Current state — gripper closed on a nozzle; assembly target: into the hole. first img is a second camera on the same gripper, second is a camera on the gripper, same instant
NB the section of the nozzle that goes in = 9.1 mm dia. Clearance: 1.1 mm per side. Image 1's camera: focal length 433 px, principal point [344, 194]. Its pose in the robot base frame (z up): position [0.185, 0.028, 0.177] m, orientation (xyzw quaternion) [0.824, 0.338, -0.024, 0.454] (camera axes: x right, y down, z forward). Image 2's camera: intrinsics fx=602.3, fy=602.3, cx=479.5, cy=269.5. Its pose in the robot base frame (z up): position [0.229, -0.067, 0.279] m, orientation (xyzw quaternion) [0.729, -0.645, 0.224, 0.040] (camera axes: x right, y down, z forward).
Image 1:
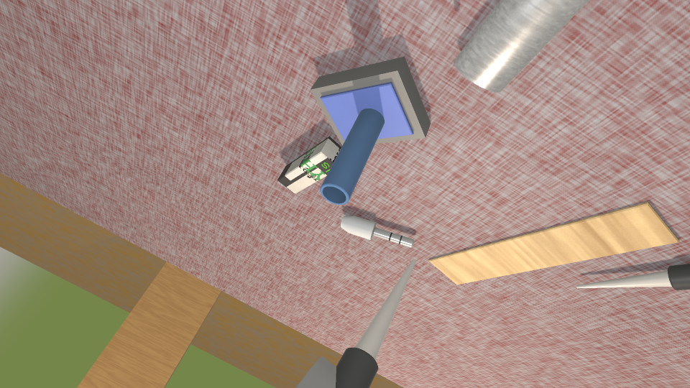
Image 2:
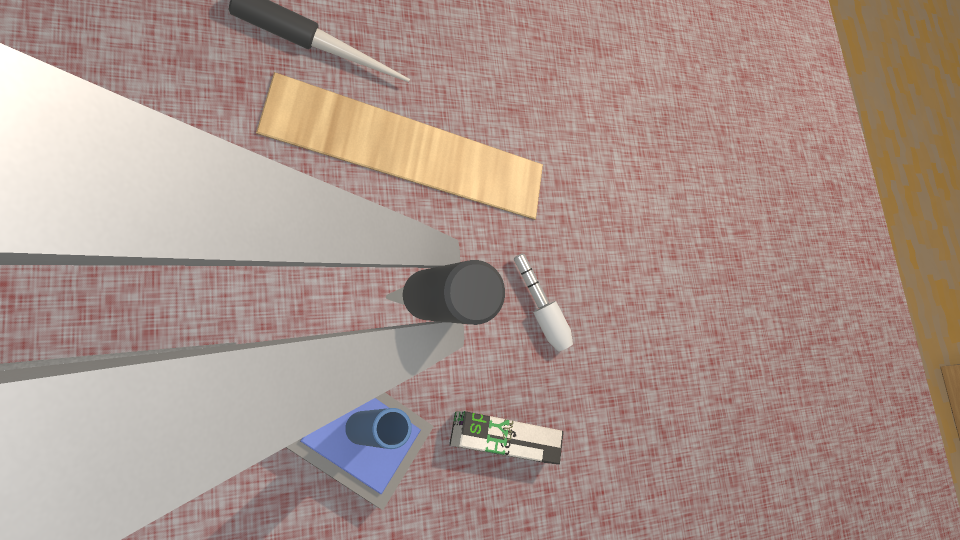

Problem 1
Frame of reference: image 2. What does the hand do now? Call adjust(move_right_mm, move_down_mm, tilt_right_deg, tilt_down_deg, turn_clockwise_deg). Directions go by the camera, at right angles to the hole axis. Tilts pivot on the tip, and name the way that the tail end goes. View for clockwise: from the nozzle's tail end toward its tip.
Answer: adjust(5.4, 44.4, 2, -11, 0)
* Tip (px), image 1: [414, 260]
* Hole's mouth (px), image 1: [334, 195]
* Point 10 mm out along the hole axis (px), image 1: [325, 212]
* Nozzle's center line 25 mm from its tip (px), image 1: [391, 304]
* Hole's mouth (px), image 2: [392, 428]
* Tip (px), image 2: [388, 296]
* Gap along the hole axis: 9.1 mm
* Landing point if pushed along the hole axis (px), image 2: [382, 301]
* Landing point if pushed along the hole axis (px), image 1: [419, 244]
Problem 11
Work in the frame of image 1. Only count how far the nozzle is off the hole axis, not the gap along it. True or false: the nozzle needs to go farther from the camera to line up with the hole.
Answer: False
